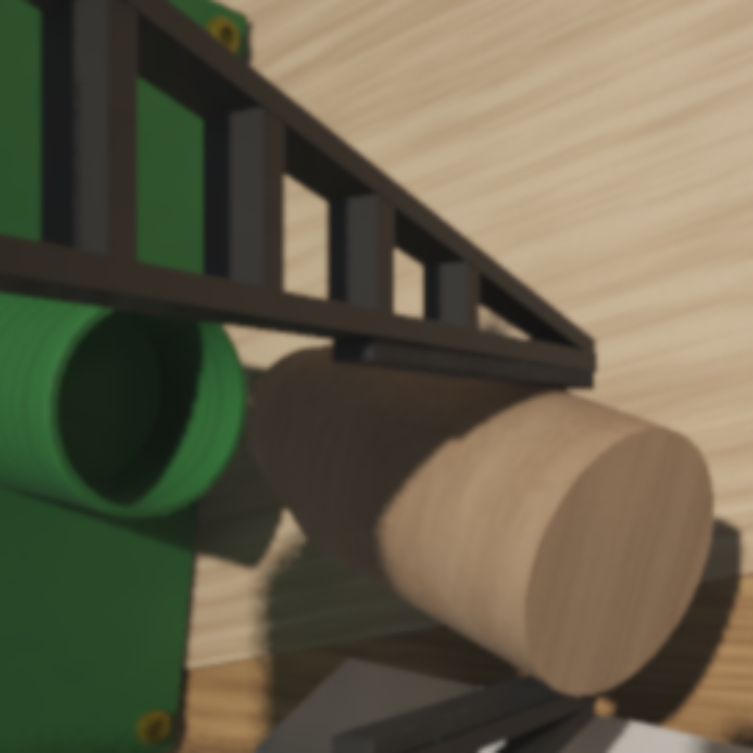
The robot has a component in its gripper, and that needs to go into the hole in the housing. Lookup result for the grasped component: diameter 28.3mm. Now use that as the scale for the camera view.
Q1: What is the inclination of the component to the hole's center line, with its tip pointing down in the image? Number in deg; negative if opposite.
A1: -10

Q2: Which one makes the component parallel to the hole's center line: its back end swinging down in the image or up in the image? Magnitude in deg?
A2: up, 10°

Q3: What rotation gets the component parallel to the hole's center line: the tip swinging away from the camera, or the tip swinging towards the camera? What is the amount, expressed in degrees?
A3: towards, 8°

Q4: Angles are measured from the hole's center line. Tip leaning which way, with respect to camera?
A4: Away from the camera.
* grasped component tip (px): (308, 414)
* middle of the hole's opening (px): (156, 405)
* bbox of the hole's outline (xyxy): [56, 300, 241, 509]
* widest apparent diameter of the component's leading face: 140 px
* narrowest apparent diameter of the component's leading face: 114 px
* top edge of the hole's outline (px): (175, 302)
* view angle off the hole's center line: 38°
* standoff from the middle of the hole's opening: 29.0 mm
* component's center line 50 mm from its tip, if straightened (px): (646, 470)
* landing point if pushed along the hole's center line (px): (158, 389)
